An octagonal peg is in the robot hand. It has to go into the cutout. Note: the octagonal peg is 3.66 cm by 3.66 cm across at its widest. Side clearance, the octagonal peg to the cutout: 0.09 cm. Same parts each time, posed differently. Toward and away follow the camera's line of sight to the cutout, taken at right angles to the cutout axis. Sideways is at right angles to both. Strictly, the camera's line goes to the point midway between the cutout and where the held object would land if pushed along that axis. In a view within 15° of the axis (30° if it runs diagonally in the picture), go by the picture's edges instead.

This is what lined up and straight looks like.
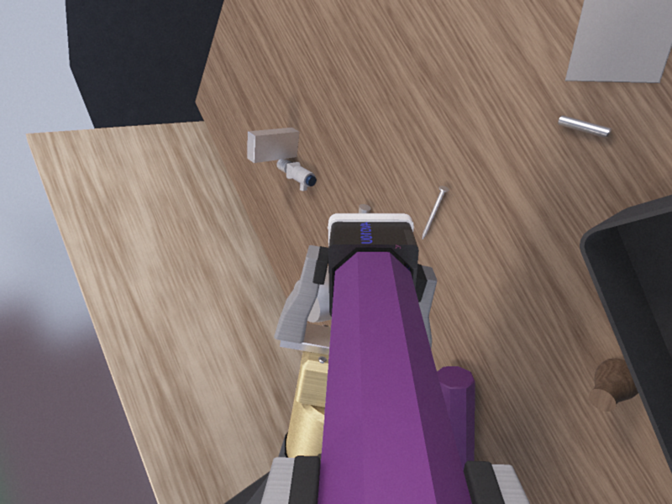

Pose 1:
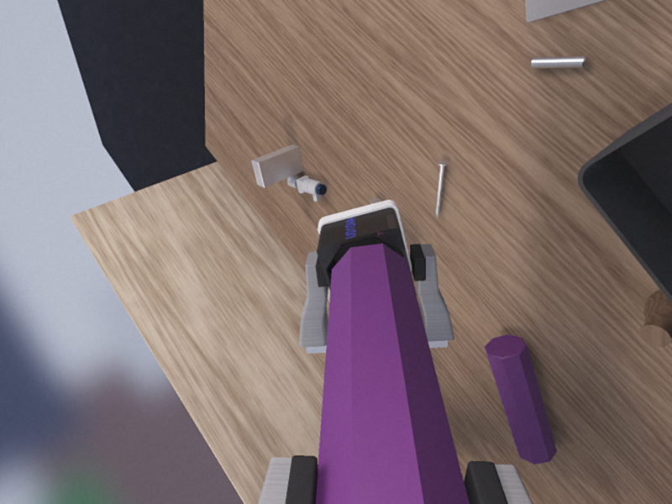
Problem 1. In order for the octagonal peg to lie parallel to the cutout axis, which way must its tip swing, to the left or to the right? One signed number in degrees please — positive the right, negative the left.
0

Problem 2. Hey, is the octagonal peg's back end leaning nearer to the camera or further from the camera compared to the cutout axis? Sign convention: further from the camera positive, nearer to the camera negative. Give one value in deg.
2

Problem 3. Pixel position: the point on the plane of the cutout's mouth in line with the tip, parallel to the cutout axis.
(370, 269)

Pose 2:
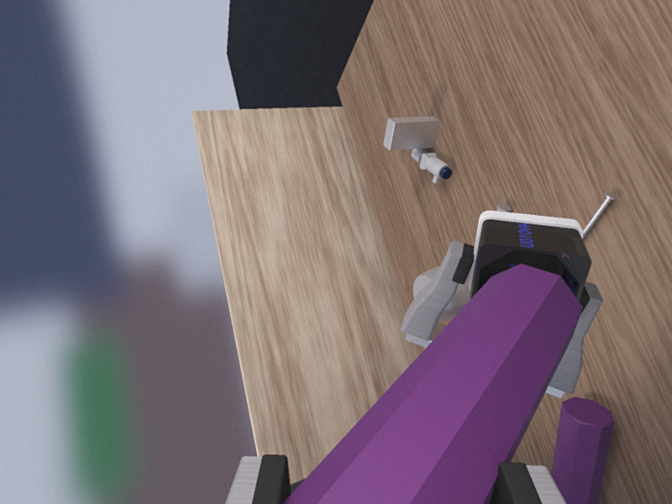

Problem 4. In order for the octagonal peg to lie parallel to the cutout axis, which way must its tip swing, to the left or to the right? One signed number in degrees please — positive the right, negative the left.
-20

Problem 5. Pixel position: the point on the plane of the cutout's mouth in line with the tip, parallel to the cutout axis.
(530, 296)

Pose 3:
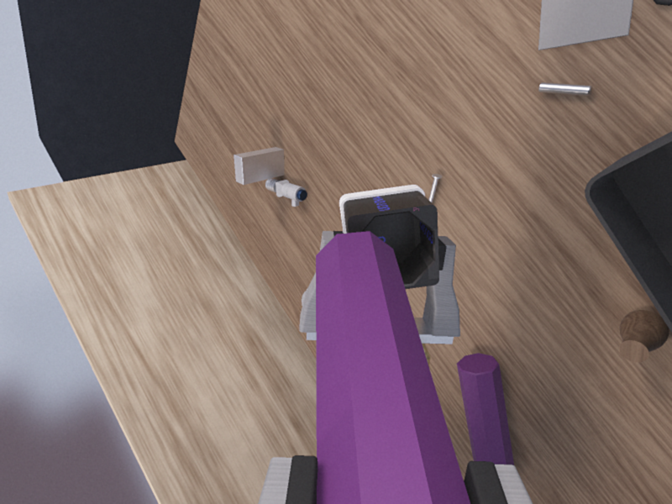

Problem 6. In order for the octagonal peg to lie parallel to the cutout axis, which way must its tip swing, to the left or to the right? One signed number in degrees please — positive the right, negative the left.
-4

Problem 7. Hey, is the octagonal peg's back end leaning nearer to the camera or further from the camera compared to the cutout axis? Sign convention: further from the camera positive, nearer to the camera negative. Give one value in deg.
10

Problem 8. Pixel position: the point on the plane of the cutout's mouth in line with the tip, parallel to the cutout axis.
(353, 259)

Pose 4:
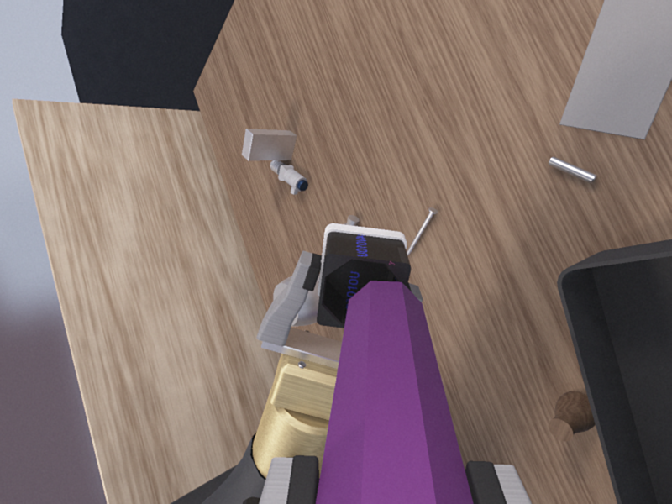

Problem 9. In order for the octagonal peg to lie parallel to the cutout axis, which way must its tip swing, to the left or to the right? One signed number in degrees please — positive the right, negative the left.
-3

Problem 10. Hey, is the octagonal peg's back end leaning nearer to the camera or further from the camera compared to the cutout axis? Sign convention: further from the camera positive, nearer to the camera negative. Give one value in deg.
-9

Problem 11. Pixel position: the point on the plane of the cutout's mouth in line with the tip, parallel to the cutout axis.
(384, 310)

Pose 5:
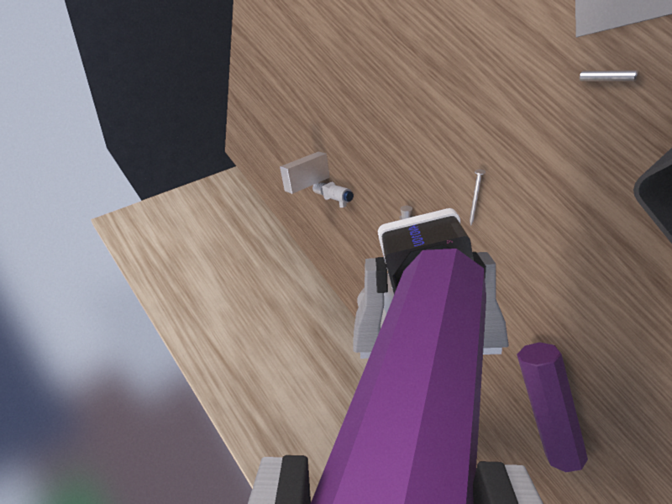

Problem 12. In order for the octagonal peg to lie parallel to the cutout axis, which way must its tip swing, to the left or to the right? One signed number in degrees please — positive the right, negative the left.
-18

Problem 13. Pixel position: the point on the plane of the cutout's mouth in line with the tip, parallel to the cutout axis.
(438, 266)

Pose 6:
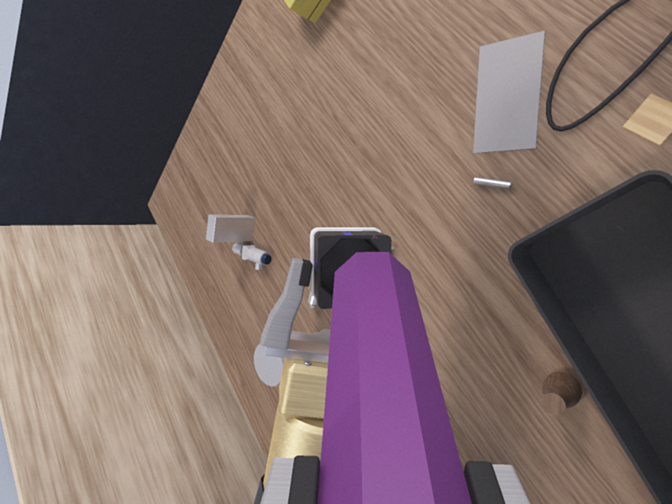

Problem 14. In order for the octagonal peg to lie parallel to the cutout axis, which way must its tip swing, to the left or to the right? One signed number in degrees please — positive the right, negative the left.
-10

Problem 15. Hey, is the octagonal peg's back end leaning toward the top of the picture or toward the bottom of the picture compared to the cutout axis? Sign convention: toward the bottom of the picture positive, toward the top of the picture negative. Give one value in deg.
19

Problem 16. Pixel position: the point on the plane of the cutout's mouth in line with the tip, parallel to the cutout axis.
(358, 270)

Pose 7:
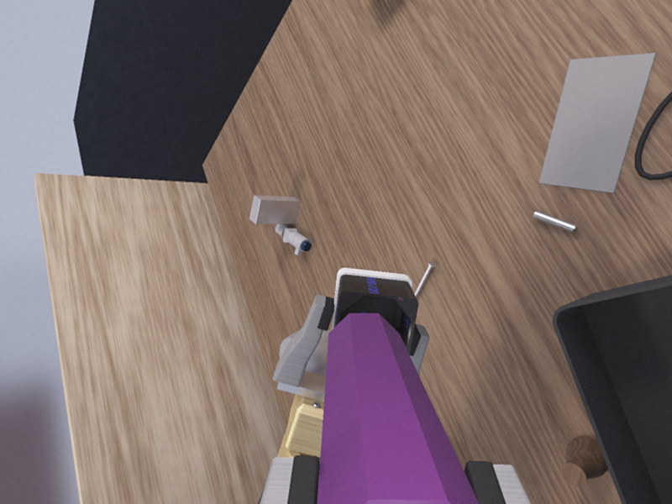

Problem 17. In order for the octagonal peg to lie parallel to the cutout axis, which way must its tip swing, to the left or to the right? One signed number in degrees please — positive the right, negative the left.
2

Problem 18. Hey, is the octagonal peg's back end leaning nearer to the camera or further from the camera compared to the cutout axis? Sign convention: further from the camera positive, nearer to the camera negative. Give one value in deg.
-8

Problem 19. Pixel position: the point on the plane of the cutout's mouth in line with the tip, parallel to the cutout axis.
(362, 334)
